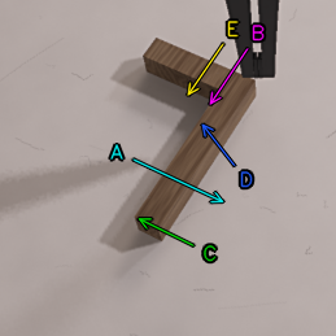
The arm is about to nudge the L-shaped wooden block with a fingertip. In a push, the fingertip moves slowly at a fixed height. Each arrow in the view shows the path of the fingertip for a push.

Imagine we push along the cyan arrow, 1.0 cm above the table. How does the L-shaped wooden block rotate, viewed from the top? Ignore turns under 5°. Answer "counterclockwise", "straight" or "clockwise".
counterclockwise
